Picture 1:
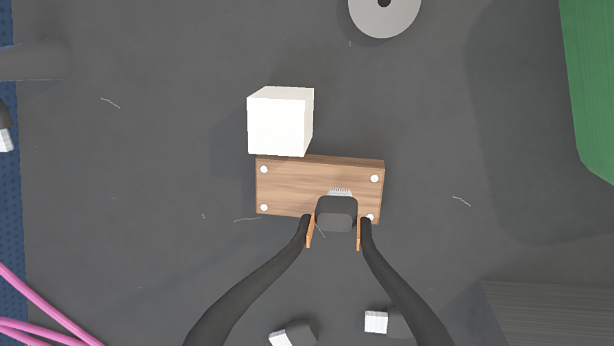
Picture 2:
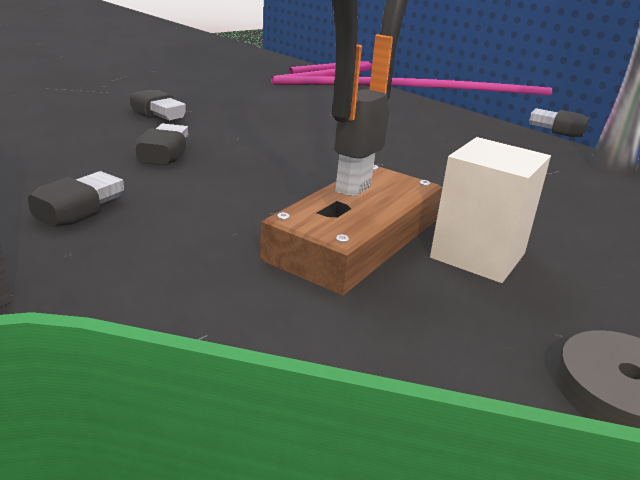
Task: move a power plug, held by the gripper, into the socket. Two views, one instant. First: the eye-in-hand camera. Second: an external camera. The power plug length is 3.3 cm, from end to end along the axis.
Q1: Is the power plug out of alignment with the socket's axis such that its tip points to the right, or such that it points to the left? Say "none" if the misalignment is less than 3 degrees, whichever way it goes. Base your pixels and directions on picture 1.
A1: none
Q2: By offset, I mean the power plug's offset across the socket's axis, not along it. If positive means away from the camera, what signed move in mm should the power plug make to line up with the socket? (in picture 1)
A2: +6.7 mm
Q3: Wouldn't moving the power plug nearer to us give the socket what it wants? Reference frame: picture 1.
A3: No
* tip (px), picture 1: (339, 194)
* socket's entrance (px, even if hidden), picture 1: (340, 198)
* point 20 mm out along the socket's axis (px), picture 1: (338, 213)
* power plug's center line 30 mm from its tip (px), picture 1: (335, 219)
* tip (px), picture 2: (354, 189)
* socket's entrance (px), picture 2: (335, 210)
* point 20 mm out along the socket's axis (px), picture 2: (340, 158)
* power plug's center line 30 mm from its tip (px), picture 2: (365, 105)
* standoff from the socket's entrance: 10.3 mm
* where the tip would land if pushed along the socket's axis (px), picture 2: (351, 215)
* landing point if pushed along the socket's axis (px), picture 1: (340, 187)
